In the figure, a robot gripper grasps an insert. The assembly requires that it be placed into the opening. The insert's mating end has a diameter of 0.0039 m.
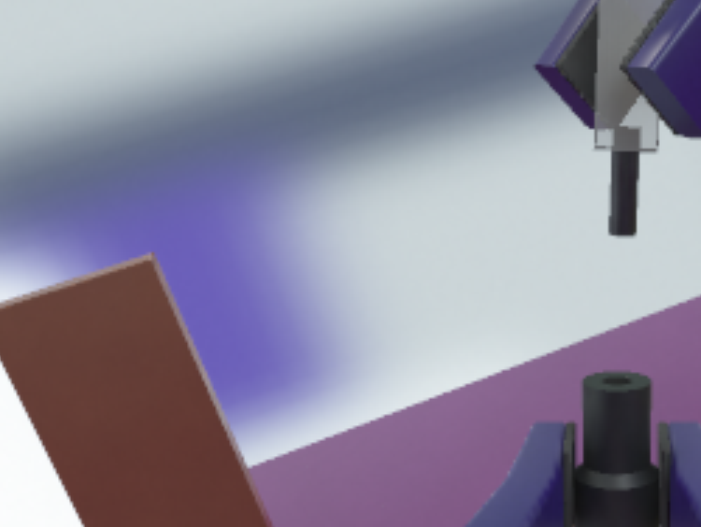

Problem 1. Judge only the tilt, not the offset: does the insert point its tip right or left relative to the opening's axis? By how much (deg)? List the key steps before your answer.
Tip at [622, 235]
30 mm back along its center line: [632, 11]
If it were straight, that would be at [622, 10]
The difference has a component of 10.1 px right
At about 7.42 px/mm, that's 10.1 / 7.42 = 1.4 mm
Its rear end leans asin(1.4 / 30) = 3° that way, so its tip points left
So: left, 3°

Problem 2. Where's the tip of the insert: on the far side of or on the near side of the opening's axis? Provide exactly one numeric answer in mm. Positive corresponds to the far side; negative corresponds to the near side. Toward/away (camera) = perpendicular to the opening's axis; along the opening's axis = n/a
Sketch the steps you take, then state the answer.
Tip at [622, 235], opening at [616, 380]
Gap along the axis ≈ 21.2 mm
Pushed straight in, it lands at [621, 377]
Its miss has a component of 3.6 px to the far side
Scale that way ≈ 1.9 px/mm
Offset = 3.6 / 1.9 = 1.9 mm
So: 1.9

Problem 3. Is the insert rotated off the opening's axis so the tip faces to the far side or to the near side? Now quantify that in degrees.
near side, 2°
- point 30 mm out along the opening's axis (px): [616, 173]
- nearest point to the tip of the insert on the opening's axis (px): [616, 237]
